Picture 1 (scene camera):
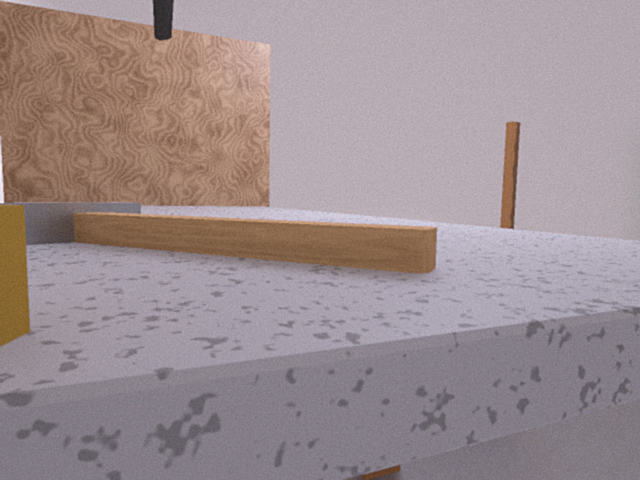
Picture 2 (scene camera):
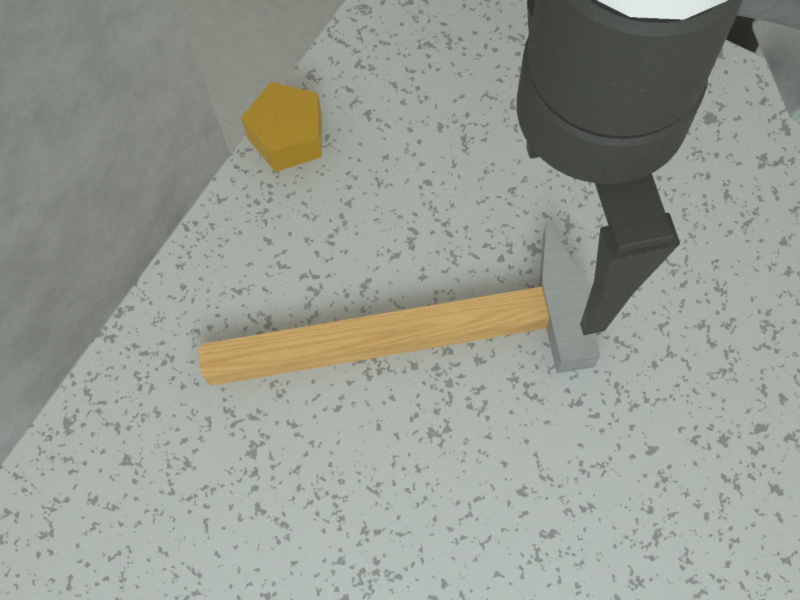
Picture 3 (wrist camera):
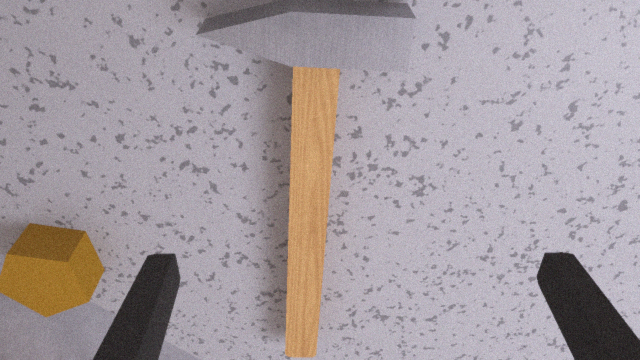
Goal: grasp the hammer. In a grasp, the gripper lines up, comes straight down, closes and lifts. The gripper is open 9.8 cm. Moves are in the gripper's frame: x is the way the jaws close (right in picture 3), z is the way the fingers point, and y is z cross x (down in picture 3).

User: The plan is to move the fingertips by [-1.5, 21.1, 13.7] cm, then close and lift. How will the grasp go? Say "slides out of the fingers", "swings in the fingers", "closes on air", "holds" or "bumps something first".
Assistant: swings in the fingers

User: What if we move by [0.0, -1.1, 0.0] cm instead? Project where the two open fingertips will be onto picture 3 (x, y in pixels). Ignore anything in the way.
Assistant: [171, 235] and [551, 234]

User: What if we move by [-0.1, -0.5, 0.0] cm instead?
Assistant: [169, 251] and [540, 249]

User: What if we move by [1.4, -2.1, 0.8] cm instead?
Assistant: [227, 184] and [603, 183]

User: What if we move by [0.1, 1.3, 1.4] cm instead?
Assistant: [198, 265] and [515, 264]

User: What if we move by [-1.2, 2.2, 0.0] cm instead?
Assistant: [148, 321] and [480, 319]

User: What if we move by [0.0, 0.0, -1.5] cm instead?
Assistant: [164, 308] and [562, 306]
